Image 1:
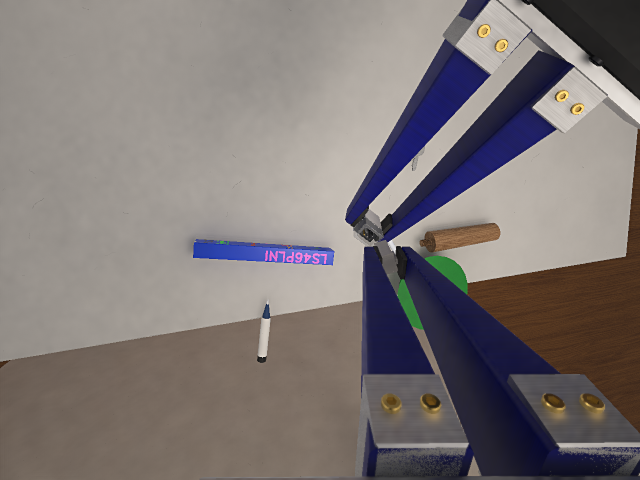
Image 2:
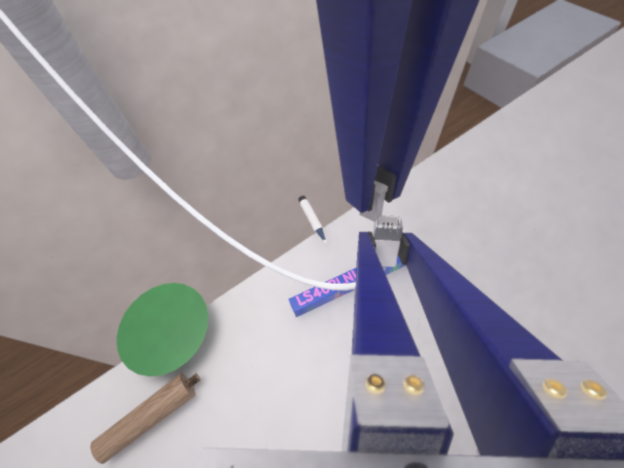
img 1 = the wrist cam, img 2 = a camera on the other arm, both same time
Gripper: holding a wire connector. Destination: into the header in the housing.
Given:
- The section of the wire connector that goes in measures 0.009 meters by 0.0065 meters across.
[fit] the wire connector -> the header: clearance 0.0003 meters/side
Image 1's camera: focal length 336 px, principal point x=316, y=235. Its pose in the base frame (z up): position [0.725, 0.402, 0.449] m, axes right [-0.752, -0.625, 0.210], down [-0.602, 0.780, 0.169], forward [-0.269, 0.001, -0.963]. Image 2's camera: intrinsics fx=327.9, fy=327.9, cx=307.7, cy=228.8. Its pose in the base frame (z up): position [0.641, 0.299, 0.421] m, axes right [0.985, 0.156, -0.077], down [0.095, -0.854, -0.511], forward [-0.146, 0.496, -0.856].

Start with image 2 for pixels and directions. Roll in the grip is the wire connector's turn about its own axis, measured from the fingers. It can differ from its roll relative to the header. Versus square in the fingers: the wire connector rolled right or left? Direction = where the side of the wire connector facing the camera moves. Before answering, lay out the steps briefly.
Across its tip, its midline runs from x=362, y=211 to x=378, y=219
Square in the fingers, that would run from x=364, y=210 to x=376, y=220
So it's rolled about 19° right
Final answer: right
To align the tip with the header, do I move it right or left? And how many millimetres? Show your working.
Tip at x=370, y=215, header at x=388, y=221
Gap along the axis ≈ 2.7 mm
Pushed straight in, it lands at x=369, y=220
Its miss has a component of 18.7 px left
Scale that way ≈ 2.14 px/mm
Offset = 18.7 / 2.14 = 8.7 mm
Final answer: right, 8.7 mm
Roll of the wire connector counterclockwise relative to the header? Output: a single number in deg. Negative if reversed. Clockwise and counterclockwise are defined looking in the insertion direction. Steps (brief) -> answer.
Across its tip, its midline runs from x=362, y=211 to x=378, y=219
Matched to the header, that would run from x=360, y=214 to x=380, y=215
So it's rolled about 33° clockwise
Final answer: -33
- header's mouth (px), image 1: x=368, y=236
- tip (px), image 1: x=381, y=248
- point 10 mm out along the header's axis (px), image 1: x=369, y=246
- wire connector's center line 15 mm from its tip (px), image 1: x=387, y=262
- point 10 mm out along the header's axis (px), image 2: x=391, y=202
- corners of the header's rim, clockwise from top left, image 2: x=378, y=216, x=398, y=217, x=399, y=225, x=378, y=224
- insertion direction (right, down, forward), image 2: [0.00, 0.82, 0.57]
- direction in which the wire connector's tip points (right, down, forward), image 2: [0.03, 0.75, 0.66]
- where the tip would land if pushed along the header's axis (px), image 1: x=381, y=246
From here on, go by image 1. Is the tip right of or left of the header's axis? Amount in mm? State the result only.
right, 5.9 mm
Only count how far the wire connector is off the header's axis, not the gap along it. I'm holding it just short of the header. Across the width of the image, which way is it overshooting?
To the right.
